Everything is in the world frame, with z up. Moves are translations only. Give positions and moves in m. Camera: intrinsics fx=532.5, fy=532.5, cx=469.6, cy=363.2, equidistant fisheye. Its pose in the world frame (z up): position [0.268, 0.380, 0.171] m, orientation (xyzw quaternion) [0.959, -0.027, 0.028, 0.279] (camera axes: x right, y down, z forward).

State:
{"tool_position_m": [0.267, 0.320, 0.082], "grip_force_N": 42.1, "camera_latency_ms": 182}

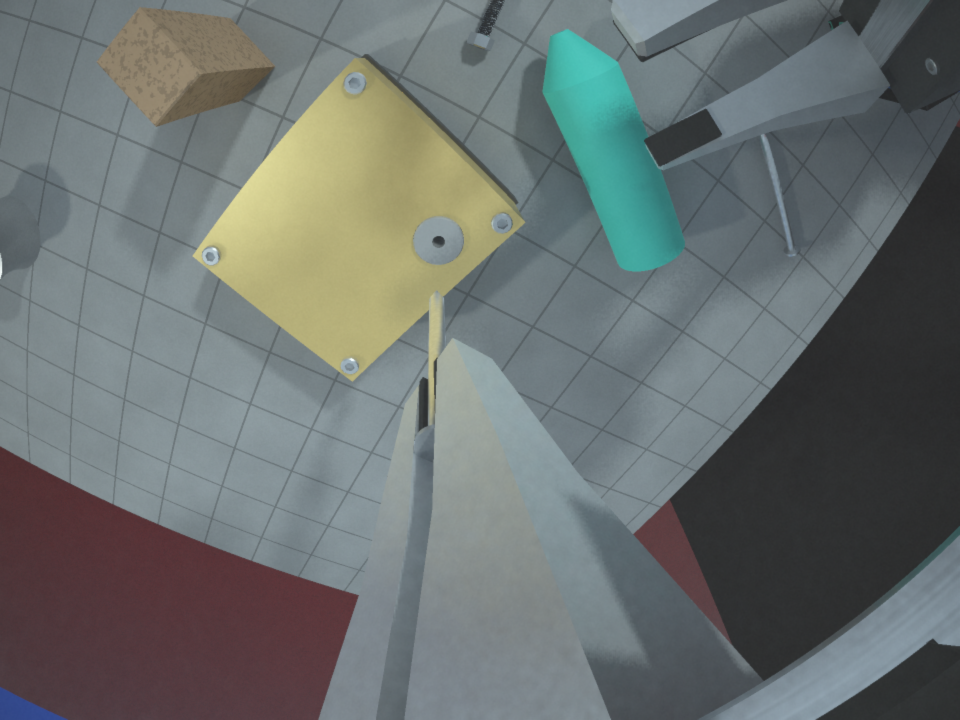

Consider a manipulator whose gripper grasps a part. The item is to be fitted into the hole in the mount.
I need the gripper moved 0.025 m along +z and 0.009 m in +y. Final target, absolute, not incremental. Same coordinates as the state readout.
[0.267, 0.329, 0.107]
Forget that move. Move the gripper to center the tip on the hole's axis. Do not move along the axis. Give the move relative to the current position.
[0.001, 0.002, 0.000]
